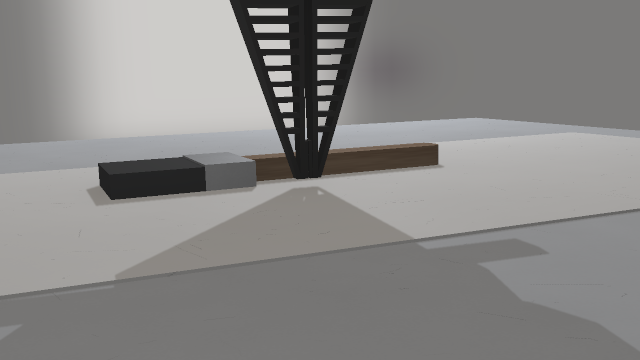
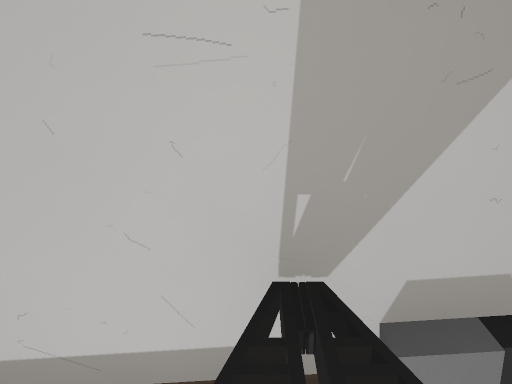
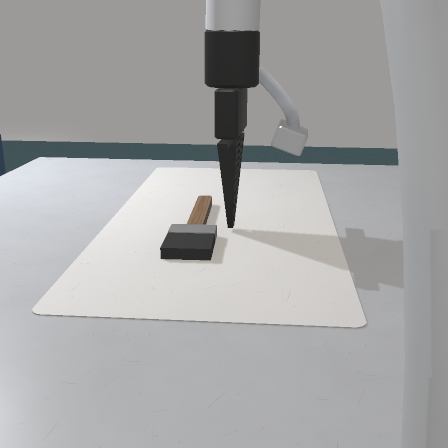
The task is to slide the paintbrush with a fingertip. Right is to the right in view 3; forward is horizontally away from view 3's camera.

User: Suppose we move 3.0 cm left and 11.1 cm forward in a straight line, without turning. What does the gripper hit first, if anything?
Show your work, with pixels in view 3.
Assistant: Path of the gripper's tip: [231, 226] to [207, 199]
Height above the table: 0.5 cm to 0.5 cm
After 8.1 cm, a finger hits the paintbrush at [209, 202].
Answer: The paintbrush
